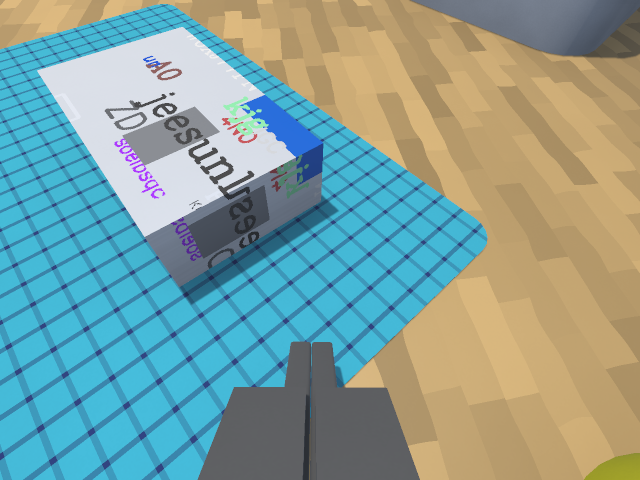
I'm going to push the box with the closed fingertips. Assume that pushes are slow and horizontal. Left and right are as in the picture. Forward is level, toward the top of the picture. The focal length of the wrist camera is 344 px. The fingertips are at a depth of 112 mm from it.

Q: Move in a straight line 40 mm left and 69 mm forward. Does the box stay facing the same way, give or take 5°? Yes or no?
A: Yes
